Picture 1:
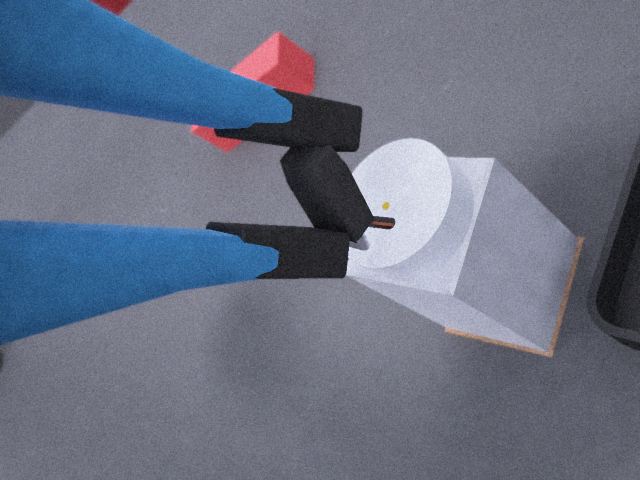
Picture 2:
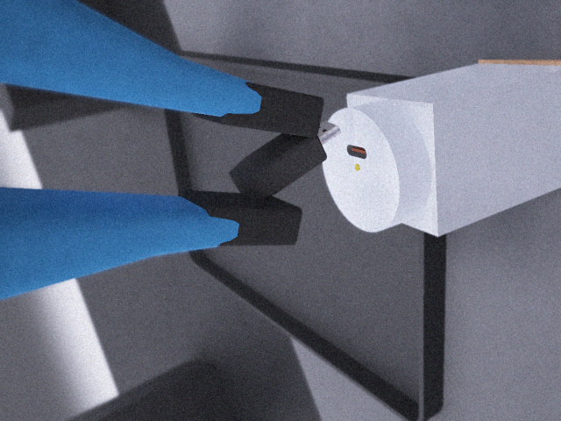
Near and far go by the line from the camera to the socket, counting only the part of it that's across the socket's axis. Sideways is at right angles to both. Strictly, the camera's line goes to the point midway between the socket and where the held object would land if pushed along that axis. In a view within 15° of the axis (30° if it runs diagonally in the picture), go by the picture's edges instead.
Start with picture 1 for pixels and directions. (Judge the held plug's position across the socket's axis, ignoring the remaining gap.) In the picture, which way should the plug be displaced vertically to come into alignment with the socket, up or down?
Up
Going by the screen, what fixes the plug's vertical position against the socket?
Bring it higher
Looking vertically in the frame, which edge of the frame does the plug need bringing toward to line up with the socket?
The top edge
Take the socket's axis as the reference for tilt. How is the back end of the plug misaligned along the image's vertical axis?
Tilted up
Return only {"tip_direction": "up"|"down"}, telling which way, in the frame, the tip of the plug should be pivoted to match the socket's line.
{"tip_direction": "up"}
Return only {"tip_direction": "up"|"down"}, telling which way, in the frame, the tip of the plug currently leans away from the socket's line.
{"tip_direction": "down"}
